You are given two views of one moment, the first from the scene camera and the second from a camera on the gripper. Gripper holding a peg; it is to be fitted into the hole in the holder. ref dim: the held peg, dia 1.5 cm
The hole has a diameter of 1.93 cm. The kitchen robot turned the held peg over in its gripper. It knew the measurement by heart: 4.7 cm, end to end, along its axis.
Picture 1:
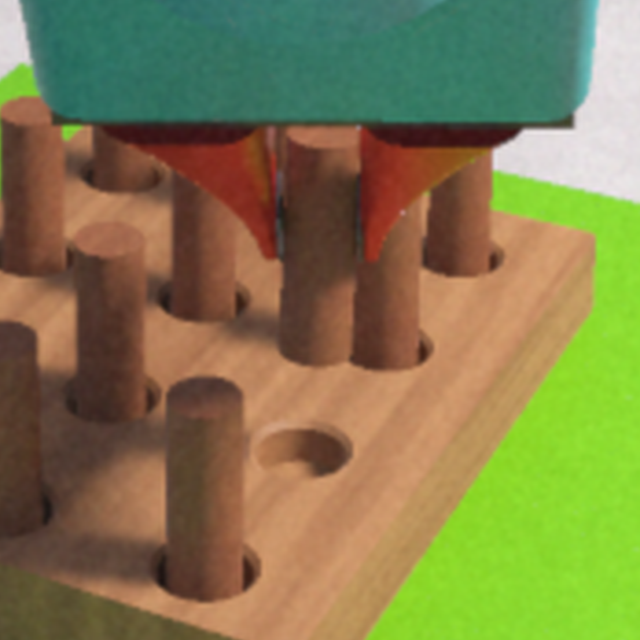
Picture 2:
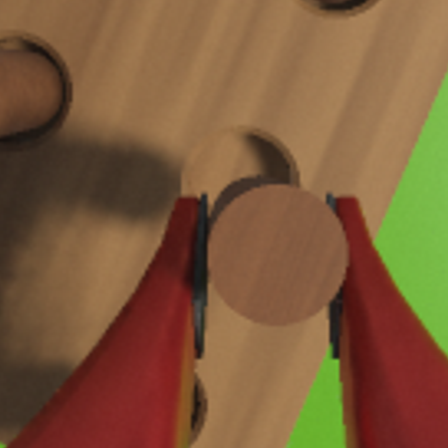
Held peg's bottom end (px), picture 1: (314, 350)
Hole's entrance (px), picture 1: (300, 448)
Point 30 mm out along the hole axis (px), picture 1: (302, 320)
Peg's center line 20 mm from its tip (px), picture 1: (318, 258)
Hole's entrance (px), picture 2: (240, 185)
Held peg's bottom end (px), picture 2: (257, 223)
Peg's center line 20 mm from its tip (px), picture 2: (263, 233)
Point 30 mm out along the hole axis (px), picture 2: (240, 210)
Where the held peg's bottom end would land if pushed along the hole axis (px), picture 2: (254, 200)
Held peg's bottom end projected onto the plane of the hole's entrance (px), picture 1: (313, 456)

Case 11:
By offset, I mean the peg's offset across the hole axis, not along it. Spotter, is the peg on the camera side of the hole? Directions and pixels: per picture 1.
Yes

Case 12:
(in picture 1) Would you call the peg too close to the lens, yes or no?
Yes

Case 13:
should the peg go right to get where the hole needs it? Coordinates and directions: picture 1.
no

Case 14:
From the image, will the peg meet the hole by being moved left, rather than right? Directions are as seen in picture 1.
Yes

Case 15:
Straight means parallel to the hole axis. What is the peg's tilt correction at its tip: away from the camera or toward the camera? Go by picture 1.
The tip needs 5° away from the camera.

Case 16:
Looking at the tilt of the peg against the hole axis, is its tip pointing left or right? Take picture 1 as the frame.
Left
